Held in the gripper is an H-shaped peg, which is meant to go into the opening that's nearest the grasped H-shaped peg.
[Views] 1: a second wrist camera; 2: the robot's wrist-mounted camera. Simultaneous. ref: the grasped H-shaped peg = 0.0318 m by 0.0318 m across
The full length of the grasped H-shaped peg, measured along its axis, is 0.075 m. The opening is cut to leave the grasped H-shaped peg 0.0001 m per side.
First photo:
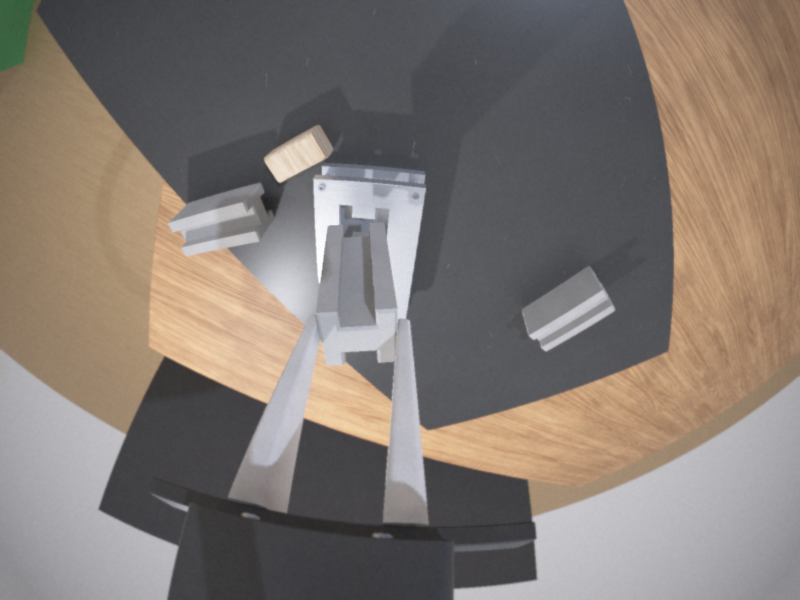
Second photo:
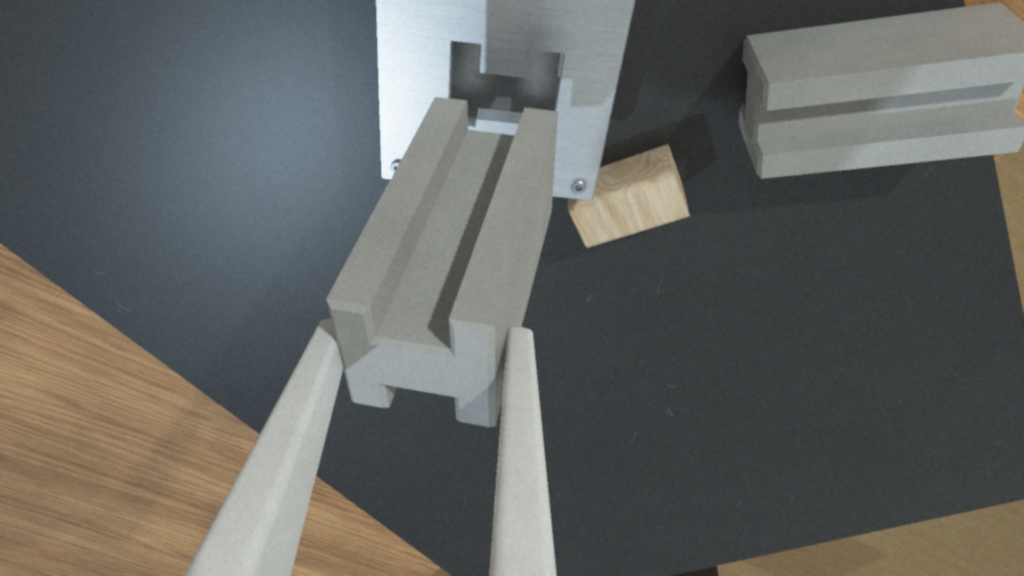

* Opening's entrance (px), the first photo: (363, 228)
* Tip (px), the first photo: (357, 246)
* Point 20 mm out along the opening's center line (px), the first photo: (358, 245)
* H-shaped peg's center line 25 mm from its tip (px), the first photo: (357, 271)
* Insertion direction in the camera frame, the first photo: [0.05, -0.68, 0.73]
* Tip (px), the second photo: (496, 154)
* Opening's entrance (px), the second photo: (502, 99)
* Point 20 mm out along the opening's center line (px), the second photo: (498, 134)
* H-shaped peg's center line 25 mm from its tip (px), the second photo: (474, 212)
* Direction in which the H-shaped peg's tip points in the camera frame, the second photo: [0.20, -0.70, 0.69]
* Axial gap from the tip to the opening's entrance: 25.6 mm
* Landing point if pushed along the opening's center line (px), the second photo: (502, 107)
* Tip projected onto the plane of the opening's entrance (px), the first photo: (363, 224)
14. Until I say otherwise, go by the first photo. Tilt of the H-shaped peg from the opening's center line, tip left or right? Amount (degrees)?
7.8° left
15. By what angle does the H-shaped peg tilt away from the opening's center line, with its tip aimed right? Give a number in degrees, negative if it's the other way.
-7.8
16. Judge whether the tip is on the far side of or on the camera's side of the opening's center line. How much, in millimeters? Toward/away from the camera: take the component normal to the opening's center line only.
2.5 mm to the camera's side
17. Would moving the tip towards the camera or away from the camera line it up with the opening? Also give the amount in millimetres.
2.5 mm away
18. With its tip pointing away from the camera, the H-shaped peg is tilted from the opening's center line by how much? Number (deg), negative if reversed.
5.0
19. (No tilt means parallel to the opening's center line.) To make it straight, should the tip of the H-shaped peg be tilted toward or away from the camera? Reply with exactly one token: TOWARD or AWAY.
TOWARD
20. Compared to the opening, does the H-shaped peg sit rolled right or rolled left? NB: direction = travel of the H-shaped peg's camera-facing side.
Left
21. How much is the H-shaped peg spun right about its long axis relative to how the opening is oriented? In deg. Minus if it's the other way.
-4.4
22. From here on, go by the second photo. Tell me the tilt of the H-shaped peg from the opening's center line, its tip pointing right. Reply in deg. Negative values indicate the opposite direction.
8.5
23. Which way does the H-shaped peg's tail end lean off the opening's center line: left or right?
Left
